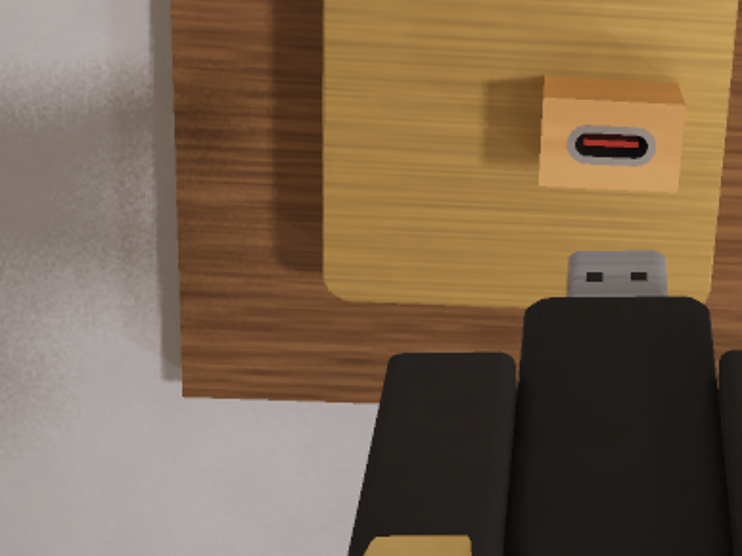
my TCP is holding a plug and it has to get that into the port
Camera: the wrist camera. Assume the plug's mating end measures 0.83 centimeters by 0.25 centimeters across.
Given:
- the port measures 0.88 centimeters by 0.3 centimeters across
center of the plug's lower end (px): (616, 259)
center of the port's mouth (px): (611, 145)
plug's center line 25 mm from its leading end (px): (618, 523)
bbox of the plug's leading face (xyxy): [568, 248, 665, 270]
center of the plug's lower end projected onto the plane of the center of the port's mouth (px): (601, 109)
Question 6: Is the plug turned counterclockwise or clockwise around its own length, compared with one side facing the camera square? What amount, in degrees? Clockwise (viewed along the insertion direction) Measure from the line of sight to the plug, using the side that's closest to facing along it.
0 degrees
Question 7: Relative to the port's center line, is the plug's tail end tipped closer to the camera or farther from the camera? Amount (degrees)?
farther, 18 degrees
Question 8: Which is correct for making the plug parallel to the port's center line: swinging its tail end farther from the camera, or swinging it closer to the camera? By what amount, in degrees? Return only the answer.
closer, 18 degrees
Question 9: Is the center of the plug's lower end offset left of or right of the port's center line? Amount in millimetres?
left, 1 mm
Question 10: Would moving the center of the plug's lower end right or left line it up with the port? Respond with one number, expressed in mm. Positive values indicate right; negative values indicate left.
+1
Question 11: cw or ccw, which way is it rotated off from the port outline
ccw
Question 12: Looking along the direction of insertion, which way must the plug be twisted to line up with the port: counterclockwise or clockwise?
clockwise
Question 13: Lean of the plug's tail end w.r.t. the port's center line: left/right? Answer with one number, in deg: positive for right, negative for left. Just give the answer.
-4
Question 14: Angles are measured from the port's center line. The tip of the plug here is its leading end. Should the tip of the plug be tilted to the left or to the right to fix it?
The tip should be tilted to the left.
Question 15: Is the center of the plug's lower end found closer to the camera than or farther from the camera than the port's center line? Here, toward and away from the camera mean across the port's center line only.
closer
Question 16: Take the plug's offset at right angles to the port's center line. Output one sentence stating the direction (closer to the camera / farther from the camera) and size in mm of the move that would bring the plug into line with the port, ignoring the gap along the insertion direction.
Move it 5 mm farther from the camera.
